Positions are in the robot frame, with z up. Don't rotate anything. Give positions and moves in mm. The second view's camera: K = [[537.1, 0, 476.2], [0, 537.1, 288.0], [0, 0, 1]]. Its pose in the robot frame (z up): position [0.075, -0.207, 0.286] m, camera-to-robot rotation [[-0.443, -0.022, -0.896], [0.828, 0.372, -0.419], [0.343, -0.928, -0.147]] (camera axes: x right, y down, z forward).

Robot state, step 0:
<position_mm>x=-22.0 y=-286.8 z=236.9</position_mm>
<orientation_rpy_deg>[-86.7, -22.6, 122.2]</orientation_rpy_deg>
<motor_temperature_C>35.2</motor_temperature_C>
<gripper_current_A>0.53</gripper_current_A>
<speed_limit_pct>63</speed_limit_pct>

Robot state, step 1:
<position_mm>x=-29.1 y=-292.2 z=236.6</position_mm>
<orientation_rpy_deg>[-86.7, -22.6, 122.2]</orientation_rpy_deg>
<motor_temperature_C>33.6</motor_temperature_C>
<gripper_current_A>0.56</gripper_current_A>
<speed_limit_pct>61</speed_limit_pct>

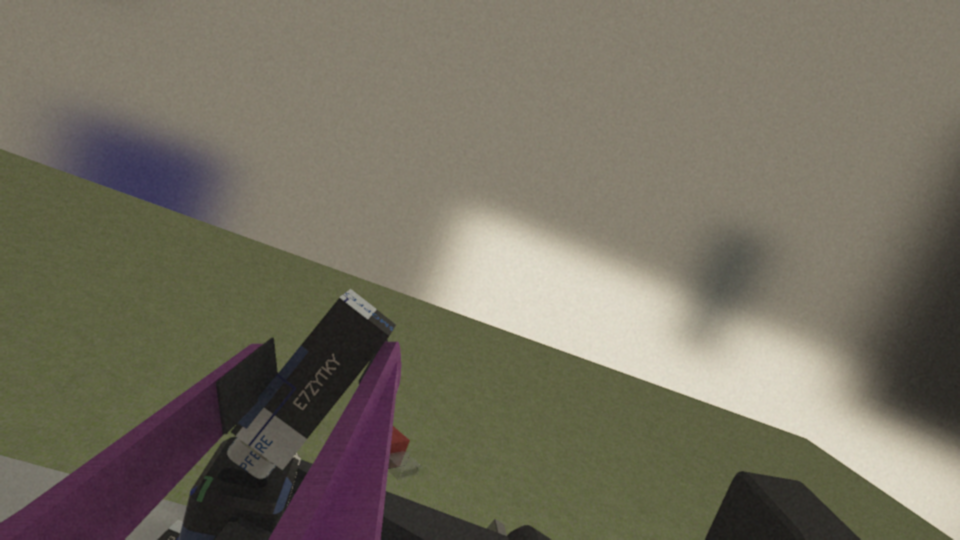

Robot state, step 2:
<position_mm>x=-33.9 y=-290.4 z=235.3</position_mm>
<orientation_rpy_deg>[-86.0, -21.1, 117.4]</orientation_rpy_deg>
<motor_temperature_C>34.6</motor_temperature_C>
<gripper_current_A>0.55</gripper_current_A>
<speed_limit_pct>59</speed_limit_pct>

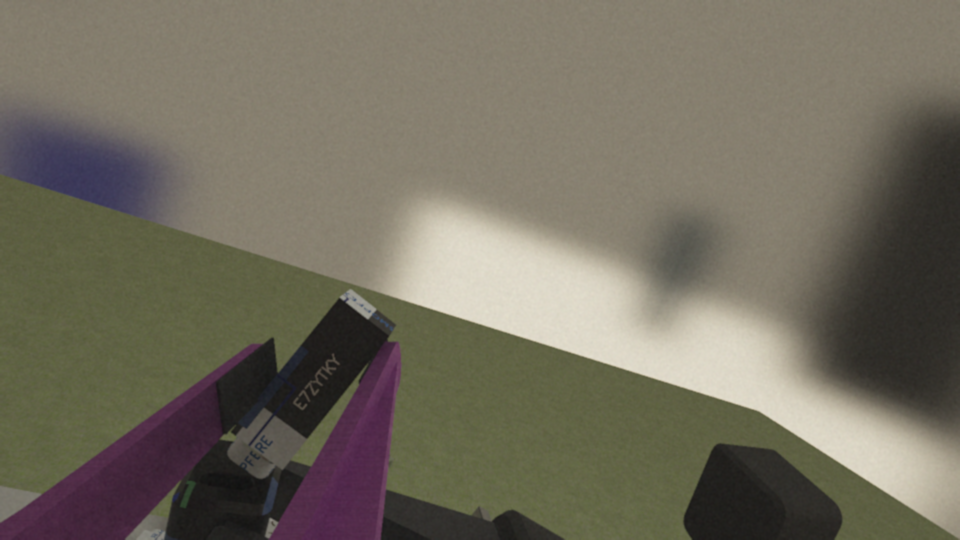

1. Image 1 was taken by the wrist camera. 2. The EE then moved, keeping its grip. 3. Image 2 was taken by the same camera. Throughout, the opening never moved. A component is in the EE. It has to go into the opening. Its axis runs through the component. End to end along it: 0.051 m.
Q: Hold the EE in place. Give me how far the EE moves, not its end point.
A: x=0.0 y=0.0 z=0.0
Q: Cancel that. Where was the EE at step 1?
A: x=-29.1 y=-292.2 z=236.6
